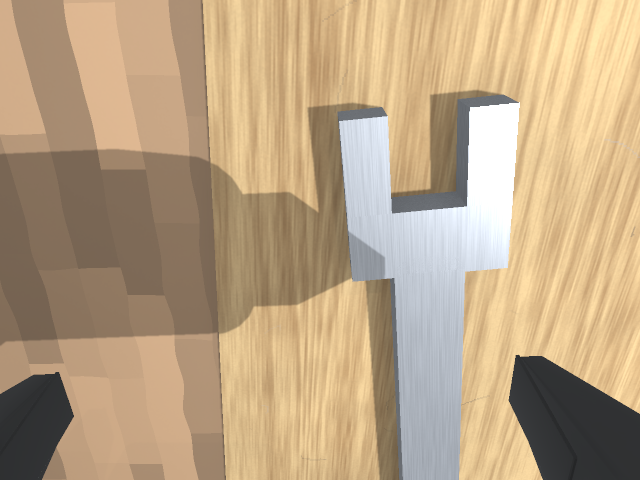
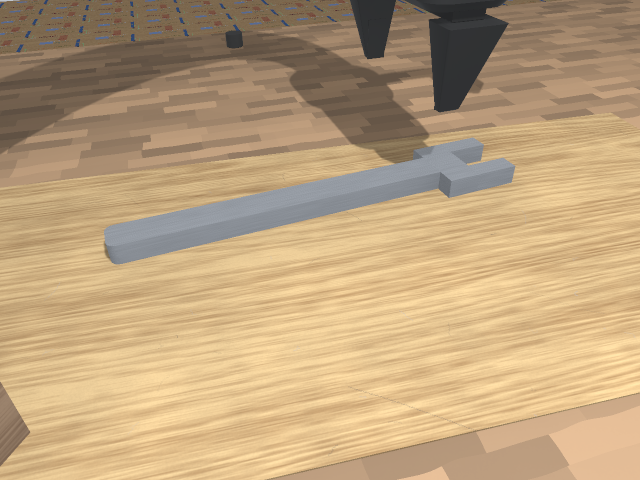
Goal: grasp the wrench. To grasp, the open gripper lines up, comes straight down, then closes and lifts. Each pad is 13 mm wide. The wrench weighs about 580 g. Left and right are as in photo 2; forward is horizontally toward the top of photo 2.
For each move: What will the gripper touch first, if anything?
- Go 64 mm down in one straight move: The wrench
